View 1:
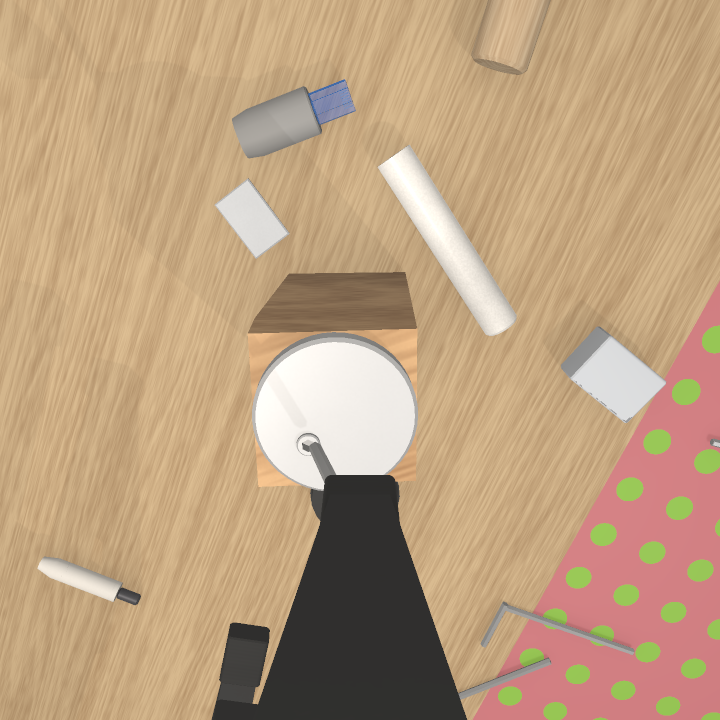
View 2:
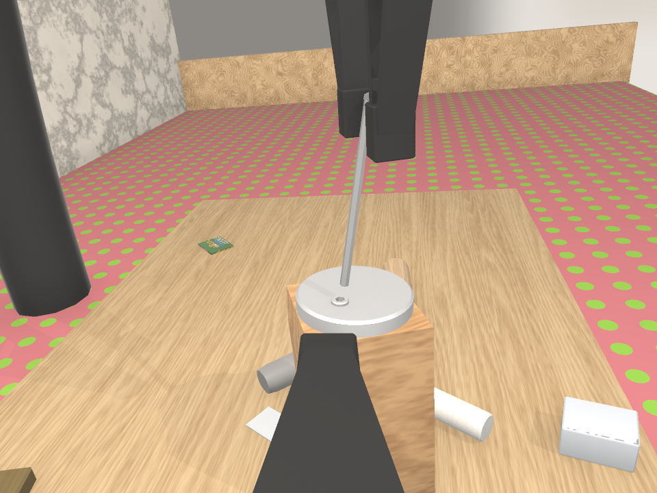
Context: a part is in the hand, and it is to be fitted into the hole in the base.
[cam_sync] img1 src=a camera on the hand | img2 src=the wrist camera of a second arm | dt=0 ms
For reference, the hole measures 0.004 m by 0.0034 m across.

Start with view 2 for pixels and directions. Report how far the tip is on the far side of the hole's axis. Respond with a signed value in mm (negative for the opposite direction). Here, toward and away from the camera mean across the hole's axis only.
2
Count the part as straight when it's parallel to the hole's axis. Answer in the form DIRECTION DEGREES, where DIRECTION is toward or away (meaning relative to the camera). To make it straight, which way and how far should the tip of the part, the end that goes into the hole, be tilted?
away 9
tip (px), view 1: (315, 447)
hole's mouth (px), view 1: (308, 445)
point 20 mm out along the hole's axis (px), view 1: (306, 478)
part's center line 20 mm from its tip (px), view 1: (326, 471)
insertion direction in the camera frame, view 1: [-0.05, -0.29, 0.95]
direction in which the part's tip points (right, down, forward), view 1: [-0.21, -0.17, 0.96]
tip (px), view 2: (344, 285)
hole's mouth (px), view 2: (340, 299)
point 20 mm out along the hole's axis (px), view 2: (339, 252)
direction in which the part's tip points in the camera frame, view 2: [-0.12, 0.96, 0.26]
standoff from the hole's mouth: 5 mm
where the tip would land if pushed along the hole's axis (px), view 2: (344, 296)
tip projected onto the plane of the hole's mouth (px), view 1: (315, 440)
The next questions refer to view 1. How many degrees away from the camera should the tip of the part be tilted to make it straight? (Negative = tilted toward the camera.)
-8°
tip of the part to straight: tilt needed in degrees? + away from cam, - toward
-8°
